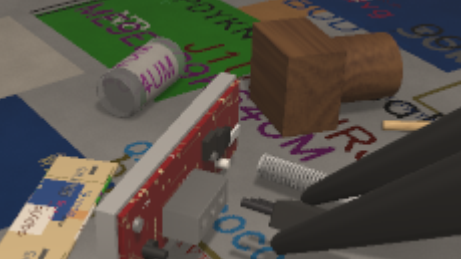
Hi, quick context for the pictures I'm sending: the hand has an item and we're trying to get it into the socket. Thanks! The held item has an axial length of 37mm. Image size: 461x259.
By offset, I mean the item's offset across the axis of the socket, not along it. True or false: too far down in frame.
False

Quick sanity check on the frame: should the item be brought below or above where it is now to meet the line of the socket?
Below

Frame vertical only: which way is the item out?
Toward the top

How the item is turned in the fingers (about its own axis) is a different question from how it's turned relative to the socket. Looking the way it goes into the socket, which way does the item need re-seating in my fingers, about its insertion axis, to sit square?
Counterclockwise

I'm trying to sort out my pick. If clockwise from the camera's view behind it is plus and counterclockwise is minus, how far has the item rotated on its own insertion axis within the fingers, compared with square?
32°

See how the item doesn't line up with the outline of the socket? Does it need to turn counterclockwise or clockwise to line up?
counterclockwise

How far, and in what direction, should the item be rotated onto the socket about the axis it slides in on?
32 degrees counterclockwise

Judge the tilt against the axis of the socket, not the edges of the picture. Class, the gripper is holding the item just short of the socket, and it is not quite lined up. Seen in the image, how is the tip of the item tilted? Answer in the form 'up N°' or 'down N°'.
up 3°

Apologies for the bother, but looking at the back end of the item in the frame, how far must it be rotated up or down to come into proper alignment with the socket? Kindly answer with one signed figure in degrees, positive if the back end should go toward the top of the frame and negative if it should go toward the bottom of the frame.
+3°

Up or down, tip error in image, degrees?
Up 3°

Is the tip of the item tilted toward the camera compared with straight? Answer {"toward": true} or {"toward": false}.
{"toward": false}

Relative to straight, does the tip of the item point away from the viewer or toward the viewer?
away

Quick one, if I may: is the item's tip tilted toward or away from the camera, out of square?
Away
